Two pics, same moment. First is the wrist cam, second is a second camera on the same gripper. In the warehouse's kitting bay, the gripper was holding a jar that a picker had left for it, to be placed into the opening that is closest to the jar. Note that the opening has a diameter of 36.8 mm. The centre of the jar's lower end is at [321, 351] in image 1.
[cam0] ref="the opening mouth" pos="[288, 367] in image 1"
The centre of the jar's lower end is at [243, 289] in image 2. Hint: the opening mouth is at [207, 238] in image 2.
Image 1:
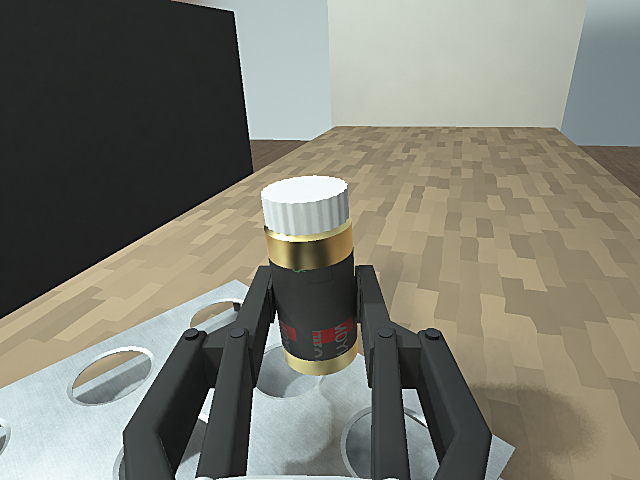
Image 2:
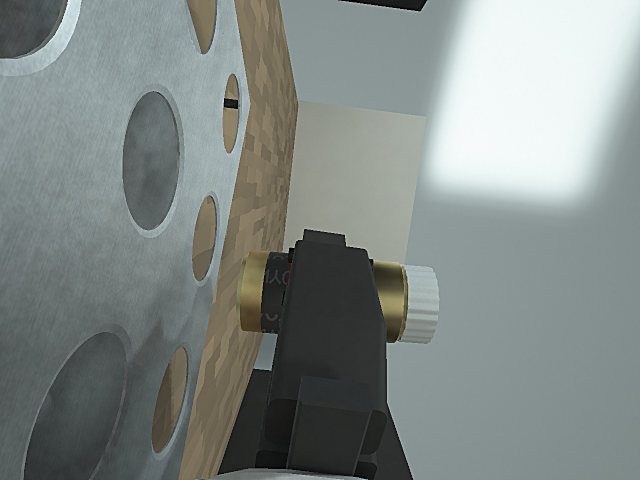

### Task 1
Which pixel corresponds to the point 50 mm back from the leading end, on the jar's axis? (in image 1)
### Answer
[311, 255]
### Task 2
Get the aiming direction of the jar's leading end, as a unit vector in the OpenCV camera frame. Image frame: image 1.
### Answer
[0.08, 0.90, 0.43]
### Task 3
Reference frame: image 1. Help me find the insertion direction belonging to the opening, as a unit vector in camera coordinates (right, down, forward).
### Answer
[0.05, 0.90, 0.42]
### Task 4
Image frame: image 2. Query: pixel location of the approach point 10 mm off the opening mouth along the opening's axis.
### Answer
[231, 241]
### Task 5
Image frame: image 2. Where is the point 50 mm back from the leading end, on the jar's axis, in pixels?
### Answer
[360, 299]
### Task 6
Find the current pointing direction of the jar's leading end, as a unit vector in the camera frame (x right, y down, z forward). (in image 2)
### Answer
[-1.00, -0.08, -0.01]
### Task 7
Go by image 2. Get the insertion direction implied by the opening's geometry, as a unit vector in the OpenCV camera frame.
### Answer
[-0.99, -0.12, -0.03]
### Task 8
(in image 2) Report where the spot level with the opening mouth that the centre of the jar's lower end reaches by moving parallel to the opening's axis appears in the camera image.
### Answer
[201, 284]
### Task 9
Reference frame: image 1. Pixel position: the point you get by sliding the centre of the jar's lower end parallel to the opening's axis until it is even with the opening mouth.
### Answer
[322, 380]
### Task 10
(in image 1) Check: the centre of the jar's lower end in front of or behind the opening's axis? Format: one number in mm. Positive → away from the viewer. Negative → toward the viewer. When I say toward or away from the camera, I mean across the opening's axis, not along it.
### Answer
-10.8
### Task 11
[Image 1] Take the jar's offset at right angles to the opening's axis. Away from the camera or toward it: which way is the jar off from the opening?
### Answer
toward
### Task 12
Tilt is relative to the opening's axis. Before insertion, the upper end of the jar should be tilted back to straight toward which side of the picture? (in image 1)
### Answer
Right
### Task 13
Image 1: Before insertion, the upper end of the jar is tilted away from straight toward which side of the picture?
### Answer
Left
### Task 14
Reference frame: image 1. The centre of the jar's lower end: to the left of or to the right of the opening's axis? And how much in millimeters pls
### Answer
right, 16.6 mm
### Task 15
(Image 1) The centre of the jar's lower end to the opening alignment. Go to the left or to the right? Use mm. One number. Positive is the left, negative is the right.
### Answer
16.6
